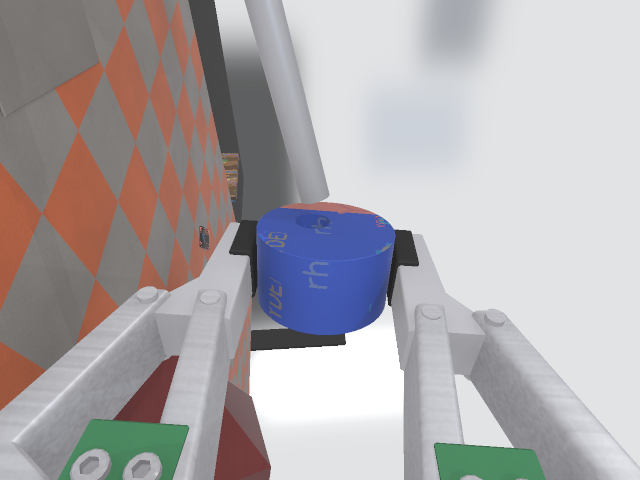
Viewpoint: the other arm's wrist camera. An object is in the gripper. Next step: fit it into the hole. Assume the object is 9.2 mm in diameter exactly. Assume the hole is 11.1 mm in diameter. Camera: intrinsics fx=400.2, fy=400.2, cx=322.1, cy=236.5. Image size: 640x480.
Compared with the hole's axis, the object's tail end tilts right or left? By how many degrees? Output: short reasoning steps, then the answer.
Tip at (315,197)
50 mm back along its center line: (267,18)
If it were straight, that would be at (324,12)
The difference has a component of 56.2 px left
At about 3.93 px/mm, that's 56.2 / 3.93 = 14.3 mm
Its tail end leans asin(14.3 / 50) = 17° that way, so its tip points right
So: Left, 17°
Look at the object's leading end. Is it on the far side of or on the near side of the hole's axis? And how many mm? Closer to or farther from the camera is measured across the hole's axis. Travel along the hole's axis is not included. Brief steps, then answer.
Tip at (315,197), hole at (312,220)
Gap along the axis ≈ 6.0 mm
Pushed straight in, it lands at (314,215)
Its miss has a component of 5.5 px to the far side
Scale that way ≈ 1.28 px/mm
Offset = 5.5 / 1.28 = 4.3 mm
So: Far side, 4.3 mm
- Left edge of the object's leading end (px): (300,200)
